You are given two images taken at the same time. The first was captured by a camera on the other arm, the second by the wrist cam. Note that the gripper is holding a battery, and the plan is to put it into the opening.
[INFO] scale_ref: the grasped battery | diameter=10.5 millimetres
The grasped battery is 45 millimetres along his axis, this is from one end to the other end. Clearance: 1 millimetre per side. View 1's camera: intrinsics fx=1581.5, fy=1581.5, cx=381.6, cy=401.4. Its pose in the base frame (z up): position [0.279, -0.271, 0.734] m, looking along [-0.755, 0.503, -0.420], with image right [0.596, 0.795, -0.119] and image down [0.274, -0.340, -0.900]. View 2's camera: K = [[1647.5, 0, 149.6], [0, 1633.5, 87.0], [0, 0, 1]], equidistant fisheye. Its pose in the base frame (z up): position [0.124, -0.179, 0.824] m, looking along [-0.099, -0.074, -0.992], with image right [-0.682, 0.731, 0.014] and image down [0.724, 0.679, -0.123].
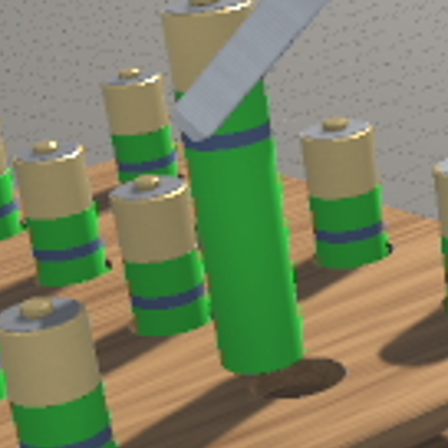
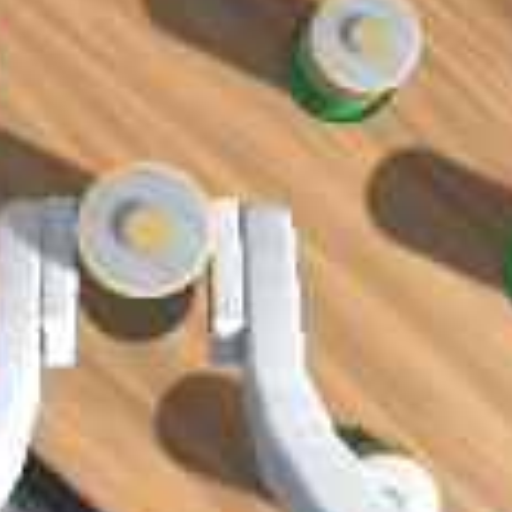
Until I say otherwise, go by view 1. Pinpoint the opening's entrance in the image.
(296, 377)
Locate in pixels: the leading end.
(262, 359)
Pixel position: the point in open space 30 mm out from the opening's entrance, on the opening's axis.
(259, 145)
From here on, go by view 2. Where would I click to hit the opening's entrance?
(136, 282)
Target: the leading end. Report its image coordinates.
(133, 245)
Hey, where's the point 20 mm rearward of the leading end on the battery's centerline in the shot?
(138, 239)
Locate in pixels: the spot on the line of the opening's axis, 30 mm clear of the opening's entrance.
(138, 281)
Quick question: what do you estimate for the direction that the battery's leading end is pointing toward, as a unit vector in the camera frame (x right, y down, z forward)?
[-0.03, 0.12, 0.99]
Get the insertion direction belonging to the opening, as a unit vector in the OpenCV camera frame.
[-0.01, 0.12, 0.99]
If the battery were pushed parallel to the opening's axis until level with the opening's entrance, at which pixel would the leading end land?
(133, 245)
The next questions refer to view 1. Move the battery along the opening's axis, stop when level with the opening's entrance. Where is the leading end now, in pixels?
(266, 379)
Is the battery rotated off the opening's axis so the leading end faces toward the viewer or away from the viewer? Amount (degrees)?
1° toward
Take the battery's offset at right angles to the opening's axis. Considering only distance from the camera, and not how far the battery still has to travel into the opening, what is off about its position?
It is too far from the camera
